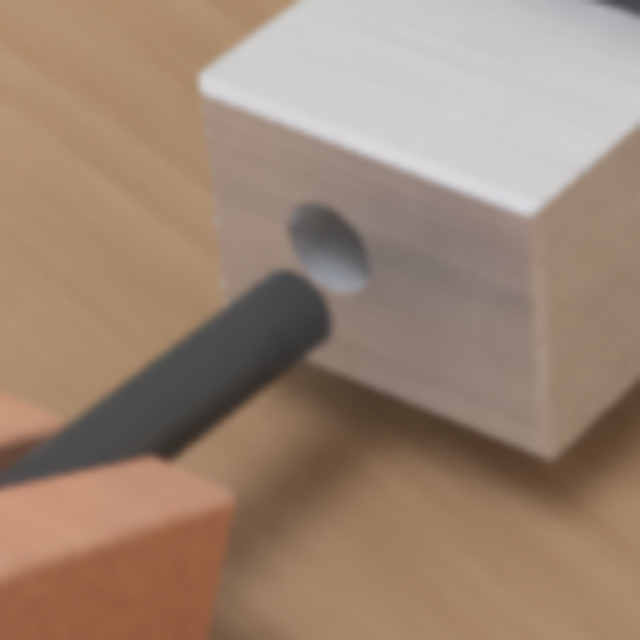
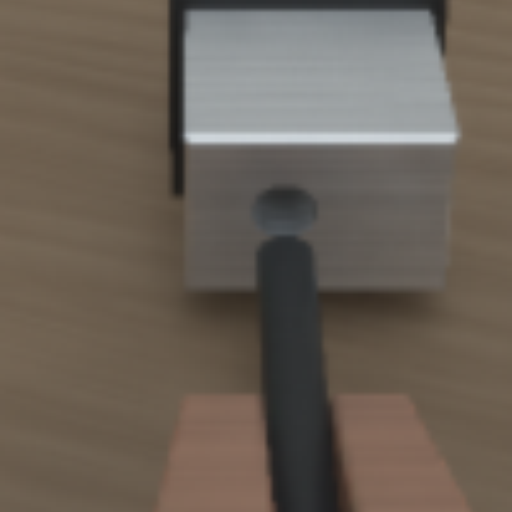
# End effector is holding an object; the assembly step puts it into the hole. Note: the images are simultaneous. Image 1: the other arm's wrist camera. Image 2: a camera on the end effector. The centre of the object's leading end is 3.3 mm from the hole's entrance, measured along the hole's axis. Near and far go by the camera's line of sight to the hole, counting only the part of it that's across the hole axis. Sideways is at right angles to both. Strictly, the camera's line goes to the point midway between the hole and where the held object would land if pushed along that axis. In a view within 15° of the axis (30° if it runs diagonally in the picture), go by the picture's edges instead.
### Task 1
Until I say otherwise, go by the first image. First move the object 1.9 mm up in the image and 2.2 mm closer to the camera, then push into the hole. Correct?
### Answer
Not yet. Swing the object's tail end 2° farther from the camera, pivoting on its tip. Then make that move, and guide it straight in.
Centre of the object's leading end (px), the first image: [302, 304]
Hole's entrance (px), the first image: [328, 247]
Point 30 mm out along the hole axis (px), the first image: [51, 473]
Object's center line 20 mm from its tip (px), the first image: [120, 443]
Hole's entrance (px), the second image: [284, 212]
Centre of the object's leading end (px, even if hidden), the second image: [284, 254]
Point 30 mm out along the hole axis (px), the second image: [299, 435]
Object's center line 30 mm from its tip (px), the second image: [301, 476]
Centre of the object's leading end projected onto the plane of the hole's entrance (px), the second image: [283, 232]
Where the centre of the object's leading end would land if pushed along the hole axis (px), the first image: [330, 281]
